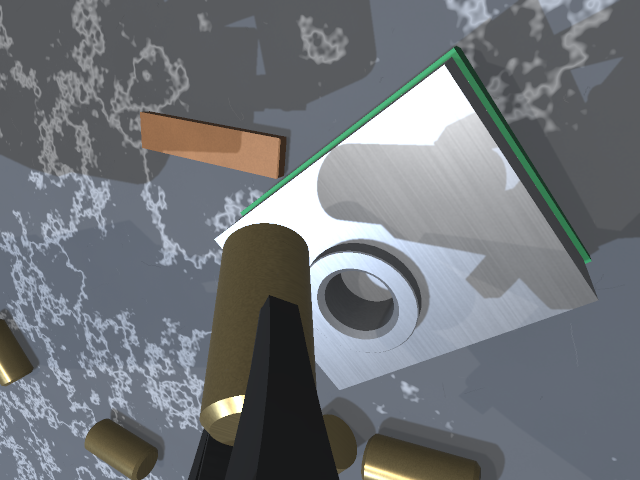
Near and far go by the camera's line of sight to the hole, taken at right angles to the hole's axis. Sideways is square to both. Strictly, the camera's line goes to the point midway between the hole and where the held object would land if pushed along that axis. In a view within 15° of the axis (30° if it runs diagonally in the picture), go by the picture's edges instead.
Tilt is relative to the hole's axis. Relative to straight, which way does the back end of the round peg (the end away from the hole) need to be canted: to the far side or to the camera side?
Camera side
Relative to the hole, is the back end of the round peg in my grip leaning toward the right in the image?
Yes
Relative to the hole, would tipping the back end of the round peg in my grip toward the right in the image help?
No
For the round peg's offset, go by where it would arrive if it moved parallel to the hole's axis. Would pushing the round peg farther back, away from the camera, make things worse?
No
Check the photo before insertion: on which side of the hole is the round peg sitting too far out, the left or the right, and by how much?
The left, 30.8 mm
